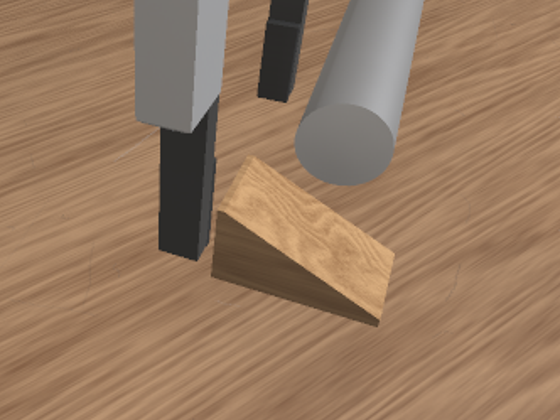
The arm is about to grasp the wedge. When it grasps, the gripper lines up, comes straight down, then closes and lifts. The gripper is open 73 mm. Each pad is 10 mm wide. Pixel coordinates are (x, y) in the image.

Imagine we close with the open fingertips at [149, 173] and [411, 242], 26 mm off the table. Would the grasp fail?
Yes
